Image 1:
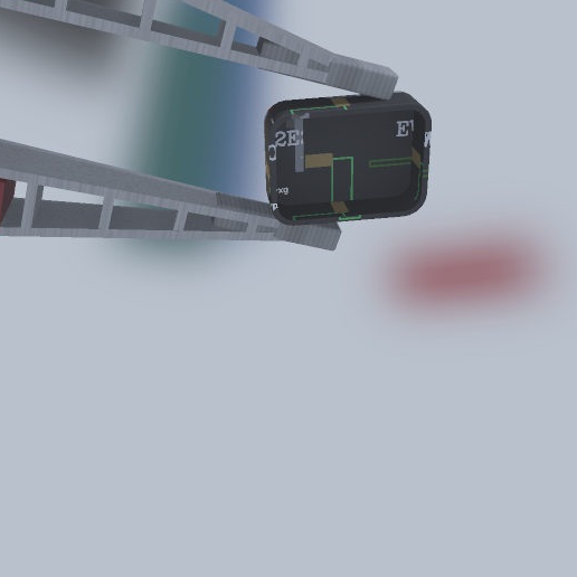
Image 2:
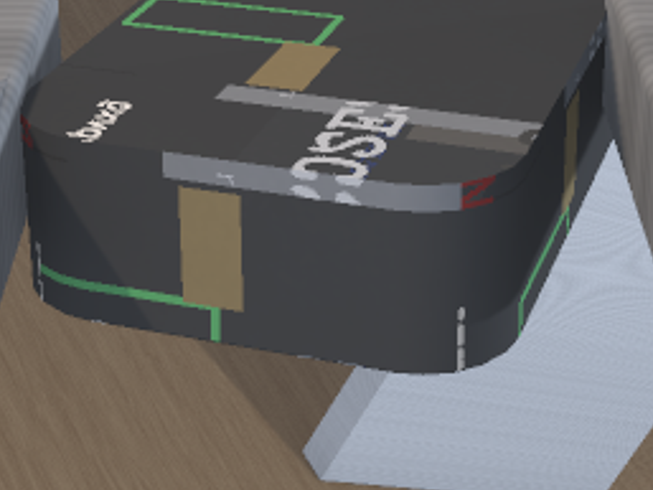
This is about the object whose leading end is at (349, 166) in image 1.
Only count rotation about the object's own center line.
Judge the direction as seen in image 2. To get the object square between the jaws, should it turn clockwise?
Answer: no
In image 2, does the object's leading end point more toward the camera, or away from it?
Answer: away
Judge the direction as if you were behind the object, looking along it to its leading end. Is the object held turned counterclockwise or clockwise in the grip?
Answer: clockwise
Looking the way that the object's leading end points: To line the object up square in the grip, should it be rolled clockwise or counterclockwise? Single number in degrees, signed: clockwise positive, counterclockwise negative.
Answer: -19
